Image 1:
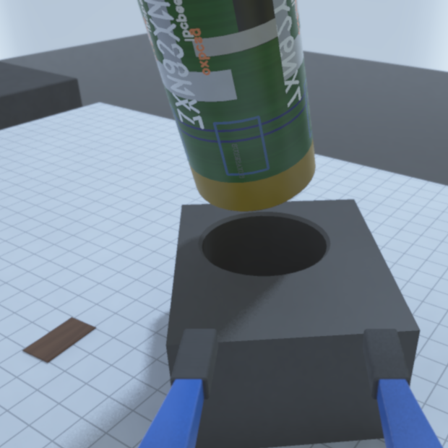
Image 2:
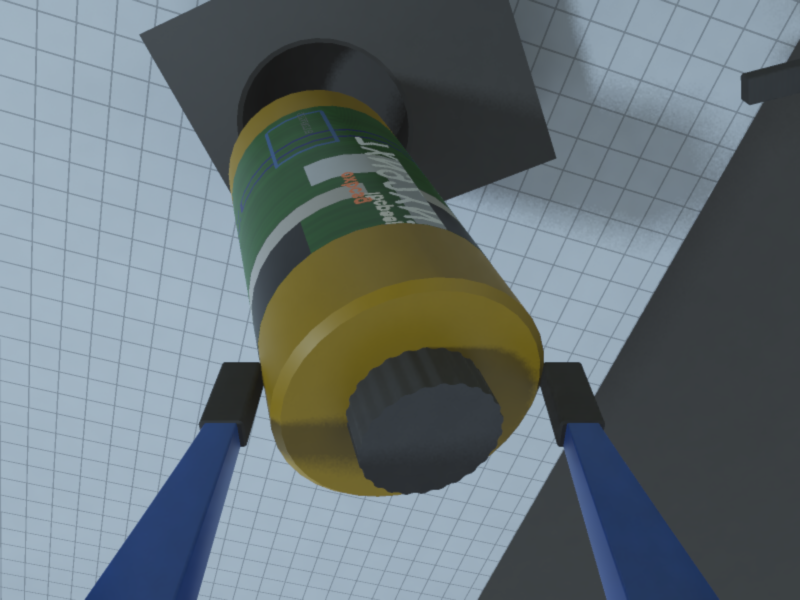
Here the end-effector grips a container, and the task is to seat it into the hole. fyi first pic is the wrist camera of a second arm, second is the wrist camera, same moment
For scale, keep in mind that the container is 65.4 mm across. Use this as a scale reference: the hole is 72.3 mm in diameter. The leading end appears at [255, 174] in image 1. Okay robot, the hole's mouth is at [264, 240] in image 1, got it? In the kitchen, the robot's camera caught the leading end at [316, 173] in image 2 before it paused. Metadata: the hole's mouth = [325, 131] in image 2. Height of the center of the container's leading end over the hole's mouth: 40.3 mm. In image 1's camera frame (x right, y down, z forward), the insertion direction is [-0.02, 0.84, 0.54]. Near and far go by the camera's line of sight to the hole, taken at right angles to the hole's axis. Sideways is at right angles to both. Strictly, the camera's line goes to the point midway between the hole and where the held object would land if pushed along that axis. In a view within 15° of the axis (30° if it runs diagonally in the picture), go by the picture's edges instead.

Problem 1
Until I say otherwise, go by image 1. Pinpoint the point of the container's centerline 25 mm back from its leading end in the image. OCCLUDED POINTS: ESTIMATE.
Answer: [247, 134]
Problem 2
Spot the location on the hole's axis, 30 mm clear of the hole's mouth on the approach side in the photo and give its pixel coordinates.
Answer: [264, 192]
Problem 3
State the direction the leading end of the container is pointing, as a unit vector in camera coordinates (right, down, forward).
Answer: [0.13, 0.67, 0.73]
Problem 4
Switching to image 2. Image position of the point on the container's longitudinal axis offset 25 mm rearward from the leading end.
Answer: [328, 201]
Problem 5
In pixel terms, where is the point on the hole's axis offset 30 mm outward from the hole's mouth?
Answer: [317, 153]
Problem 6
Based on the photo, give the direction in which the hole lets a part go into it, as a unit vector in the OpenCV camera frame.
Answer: [0.00, -0.51, 0.86]
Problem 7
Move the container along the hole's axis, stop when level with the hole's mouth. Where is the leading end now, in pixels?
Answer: [326, 142]
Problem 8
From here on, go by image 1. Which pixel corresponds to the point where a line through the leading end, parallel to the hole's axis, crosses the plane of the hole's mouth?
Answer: [256, 239]
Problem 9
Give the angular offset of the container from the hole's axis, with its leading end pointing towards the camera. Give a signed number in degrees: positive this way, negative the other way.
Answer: -14
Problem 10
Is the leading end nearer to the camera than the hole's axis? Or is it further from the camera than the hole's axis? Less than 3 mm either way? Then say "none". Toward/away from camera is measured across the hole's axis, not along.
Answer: none
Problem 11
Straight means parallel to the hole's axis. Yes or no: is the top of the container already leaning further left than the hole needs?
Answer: yes
